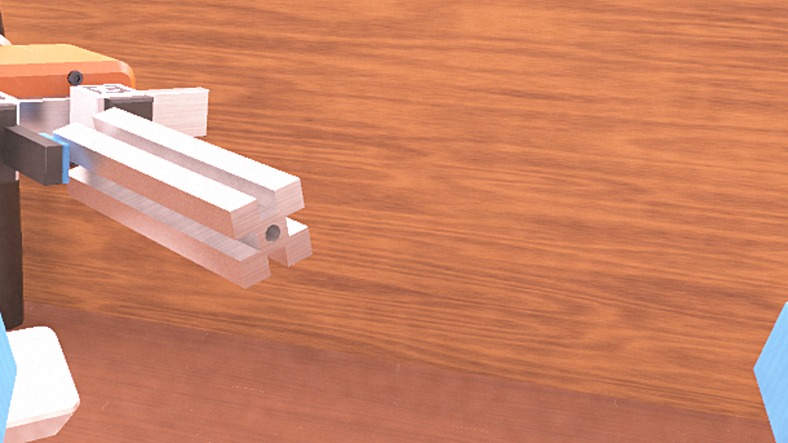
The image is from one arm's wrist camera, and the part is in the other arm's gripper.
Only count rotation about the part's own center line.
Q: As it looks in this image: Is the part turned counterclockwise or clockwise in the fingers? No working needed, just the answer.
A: Counterclockwise
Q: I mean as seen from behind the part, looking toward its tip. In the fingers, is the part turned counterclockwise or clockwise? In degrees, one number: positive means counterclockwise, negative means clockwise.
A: -17
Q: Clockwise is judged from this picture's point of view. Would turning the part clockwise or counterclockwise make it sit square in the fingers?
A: Clockwise
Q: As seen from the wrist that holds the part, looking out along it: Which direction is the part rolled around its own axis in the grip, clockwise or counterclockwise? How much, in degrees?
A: 17 degrees clockwise
